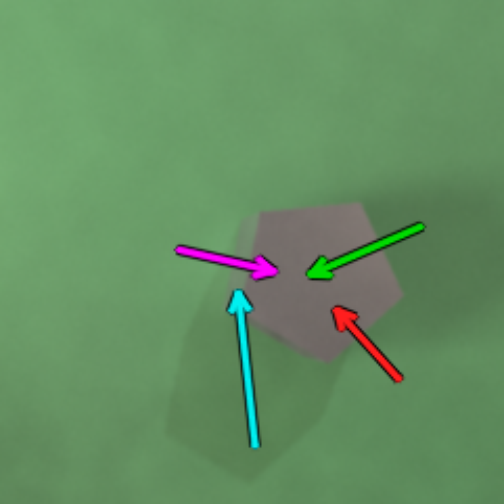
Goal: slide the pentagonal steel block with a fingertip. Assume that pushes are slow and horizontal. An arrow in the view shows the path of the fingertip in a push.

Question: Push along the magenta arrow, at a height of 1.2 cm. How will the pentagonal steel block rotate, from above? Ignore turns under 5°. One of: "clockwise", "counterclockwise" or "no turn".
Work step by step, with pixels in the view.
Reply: The push goes from (178, 249) to (273, 271).
In the view, it goes mostly right.
The center of mass is at (305, 277).
The push's line passes through the center of mass.
Pushing right, through the center of mass, slides it with almost no turn.
Answer: no turn
